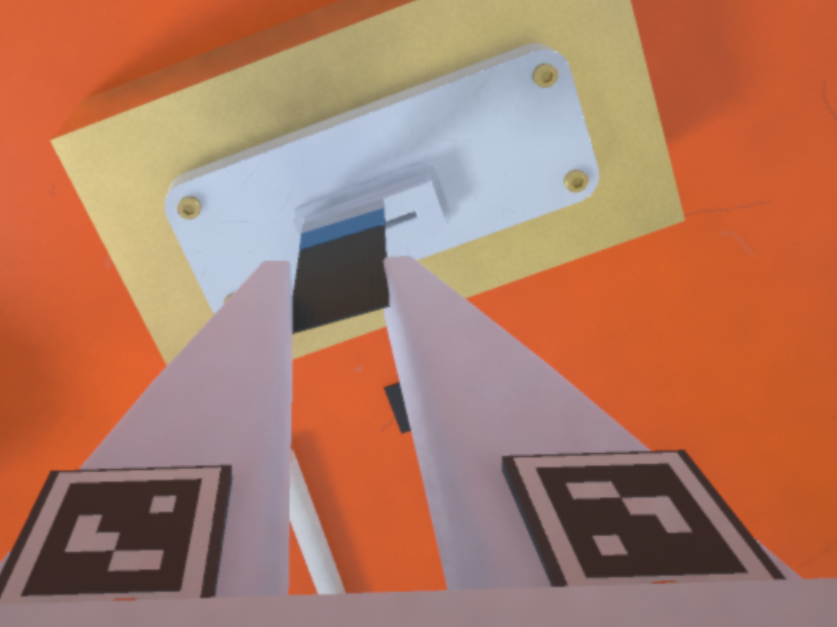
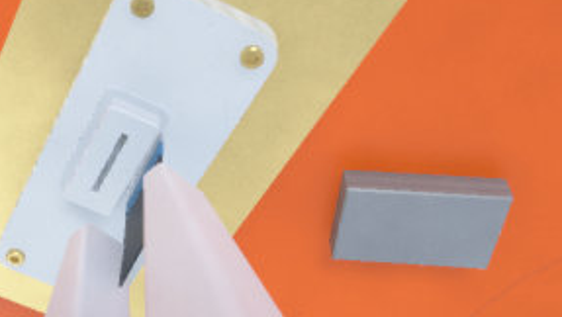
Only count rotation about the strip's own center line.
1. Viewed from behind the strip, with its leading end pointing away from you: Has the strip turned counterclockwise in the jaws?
Yes
